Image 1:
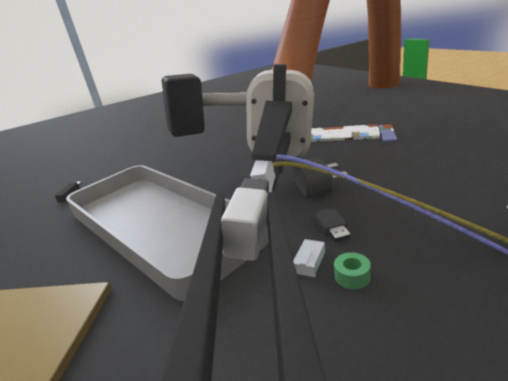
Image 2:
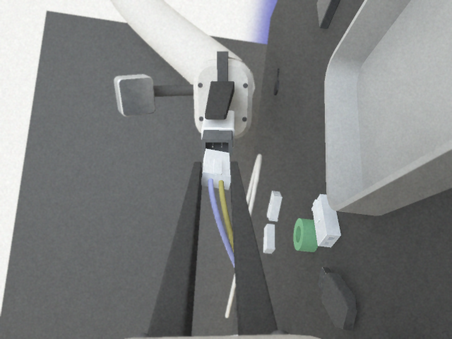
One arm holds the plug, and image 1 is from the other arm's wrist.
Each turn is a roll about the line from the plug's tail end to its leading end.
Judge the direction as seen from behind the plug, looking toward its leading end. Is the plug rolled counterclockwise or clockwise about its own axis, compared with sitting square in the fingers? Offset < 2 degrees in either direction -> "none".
Clockwise
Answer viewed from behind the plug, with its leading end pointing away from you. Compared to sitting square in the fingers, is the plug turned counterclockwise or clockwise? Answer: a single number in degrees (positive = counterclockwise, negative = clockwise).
-13
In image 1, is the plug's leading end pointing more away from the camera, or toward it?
Toward
